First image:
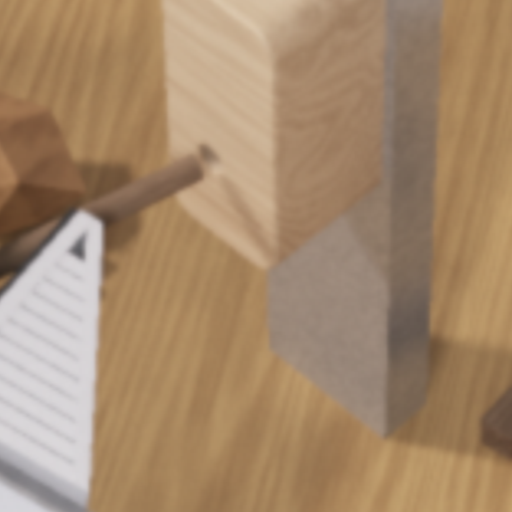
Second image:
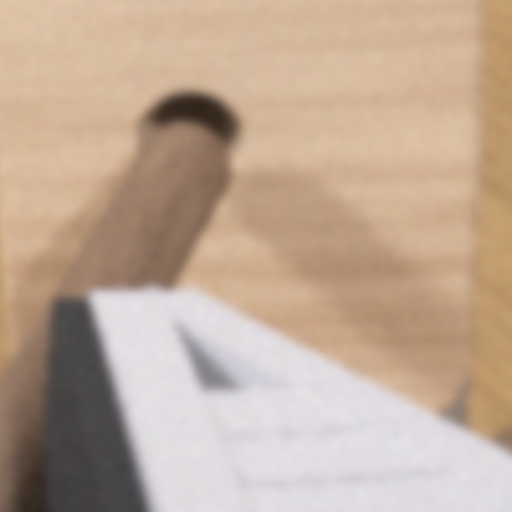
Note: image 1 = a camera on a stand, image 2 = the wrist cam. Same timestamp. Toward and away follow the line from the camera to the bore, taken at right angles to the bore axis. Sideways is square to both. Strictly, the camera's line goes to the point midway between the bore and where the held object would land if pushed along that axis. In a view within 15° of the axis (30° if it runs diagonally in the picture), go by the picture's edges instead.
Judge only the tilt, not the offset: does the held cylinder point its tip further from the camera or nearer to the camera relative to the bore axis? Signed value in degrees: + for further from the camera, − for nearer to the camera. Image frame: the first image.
-9

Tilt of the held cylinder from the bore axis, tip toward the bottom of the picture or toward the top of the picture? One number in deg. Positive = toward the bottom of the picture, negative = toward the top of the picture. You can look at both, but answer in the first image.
11
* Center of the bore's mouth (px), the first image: (210, 157)
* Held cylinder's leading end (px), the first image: (196, 167)
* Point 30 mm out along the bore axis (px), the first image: (81, 257)
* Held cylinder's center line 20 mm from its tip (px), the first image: (93, 217)
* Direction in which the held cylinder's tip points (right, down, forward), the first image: [0.84, -0.41, 0.36]
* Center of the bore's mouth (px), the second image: (190, 140)
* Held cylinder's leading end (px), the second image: (188, 164)
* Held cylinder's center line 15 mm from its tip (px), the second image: (95, 323)
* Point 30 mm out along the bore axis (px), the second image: (157, 479)
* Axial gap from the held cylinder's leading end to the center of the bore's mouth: 3.1 mm
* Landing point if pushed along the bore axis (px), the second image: (190, 136)
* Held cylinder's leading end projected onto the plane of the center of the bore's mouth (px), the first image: (210, 157)

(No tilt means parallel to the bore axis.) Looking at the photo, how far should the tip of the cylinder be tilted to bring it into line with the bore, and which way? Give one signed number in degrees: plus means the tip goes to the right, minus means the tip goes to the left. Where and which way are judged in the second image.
-14°

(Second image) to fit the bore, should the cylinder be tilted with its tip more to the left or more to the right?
left
